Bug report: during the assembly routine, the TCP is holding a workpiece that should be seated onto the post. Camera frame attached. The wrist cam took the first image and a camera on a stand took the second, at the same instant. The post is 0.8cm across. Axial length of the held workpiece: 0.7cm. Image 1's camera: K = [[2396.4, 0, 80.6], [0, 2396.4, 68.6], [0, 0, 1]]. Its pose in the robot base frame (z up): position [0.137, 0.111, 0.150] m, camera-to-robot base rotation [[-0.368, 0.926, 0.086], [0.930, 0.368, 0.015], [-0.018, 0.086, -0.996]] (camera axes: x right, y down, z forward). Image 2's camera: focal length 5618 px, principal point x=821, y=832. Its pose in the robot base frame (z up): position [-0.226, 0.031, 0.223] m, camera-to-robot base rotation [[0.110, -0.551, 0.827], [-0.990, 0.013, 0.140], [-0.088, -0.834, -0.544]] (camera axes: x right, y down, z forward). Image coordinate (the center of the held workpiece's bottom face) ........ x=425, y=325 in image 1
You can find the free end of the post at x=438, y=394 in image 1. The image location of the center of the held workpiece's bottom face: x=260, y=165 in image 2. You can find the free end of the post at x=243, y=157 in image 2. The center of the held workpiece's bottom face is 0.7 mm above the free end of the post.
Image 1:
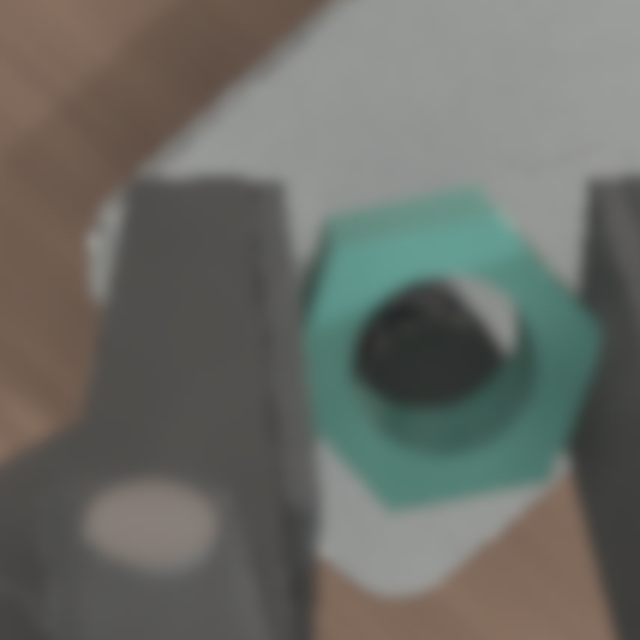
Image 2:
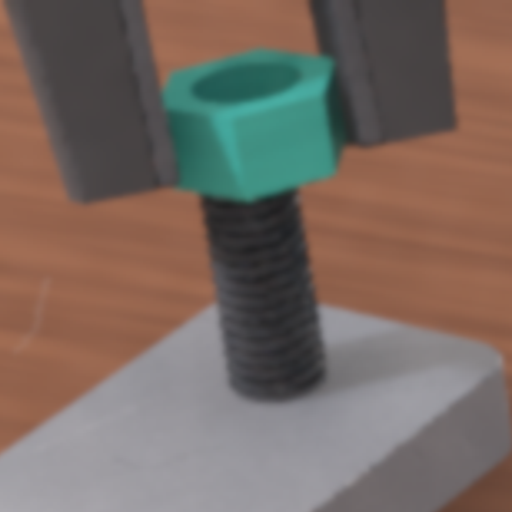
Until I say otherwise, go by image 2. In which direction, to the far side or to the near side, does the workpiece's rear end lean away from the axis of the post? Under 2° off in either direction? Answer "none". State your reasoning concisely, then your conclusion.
If it were straight, the workpiece would be seen about 64° from end-on
It's seen about 69° from end-on
Its rear end leans 69 - 64 = 5° to the far side, so its leading end points to the near side
Answer: Far side

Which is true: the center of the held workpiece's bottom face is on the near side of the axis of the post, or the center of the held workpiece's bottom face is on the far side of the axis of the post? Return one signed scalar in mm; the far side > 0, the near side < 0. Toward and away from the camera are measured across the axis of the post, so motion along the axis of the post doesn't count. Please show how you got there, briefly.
Image 2: leading end at x=260, y=165, post at x=243, y=157
Image 1: leading end at x=425, y=325, post at x=438, y=394
Let g be the gap along the axis, d the offset away from image 2's camera, and s the offset to the right in image 2
s ≈ 1.2 mm
In image 2 it looks -0.8 mm out along the axis: 0.9 g + 0.43 d = -0.8
In image 1 it looks -3.1 mm out along the axis: 0.25 g + 0.77 d - 0.58 s = -3.1
Solving: g = 0.7 mm, d = -3.4 mm
Answer: -3.4
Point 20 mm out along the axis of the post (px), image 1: x=503, y=504
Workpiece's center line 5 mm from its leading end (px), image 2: x=249, y=105
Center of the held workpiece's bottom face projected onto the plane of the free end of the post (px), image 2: x=261, y=174
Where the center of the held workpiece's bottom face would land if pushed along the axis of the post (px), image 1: x=423, y=322
